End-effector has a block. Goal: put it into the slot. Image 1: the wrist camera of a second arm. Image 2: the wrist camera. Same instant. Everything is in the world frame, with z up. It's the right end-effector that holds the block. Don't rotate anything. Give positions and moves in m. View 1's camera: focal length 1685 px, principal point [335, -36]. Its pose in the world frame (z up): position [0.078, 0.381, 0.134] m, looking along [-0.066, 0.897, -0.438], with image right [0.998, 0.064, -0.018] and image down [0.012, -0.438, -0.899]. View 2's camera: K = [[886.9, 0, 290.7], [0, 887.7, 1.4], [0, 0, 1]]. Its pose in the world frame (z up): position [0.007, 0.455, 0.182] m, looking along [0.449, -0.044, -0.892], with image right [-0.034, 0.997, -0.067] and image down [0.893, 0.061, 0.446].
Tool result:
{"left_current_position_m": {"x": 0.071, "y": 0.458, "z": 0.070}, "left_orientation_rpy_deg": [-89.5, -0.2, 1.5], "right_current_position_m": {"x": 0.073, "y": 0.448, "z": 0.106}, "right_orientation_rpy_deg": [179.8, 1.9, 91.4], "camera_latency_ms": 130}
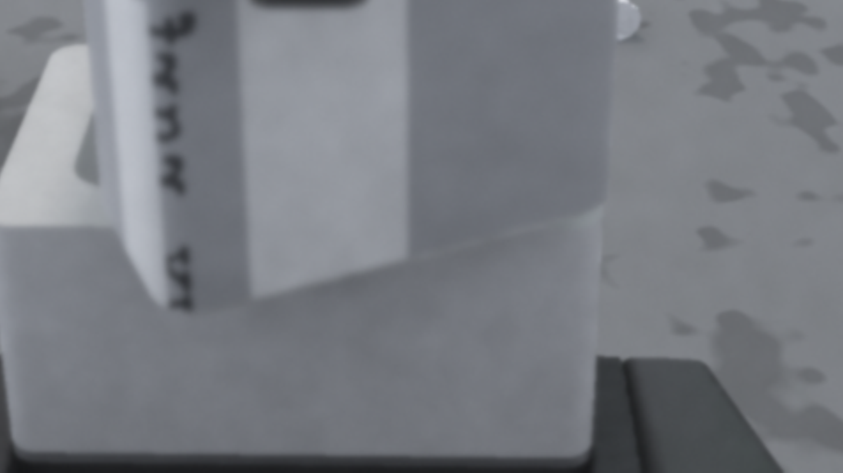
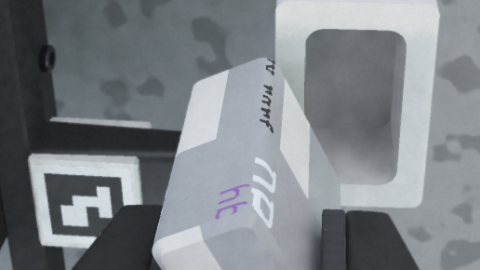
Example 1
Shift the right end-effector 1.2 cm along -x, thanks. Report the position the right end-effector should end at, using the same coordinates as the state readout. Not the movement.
{"x": 0.061, "y": 0.448, "z": 0.106}
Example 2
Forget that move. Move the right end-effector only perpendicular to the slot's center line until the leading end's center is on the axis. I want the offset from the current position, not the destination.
{"x": -0.004, "y": 0.011, "z": 0.000}
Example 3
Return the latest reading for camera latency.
130 ms
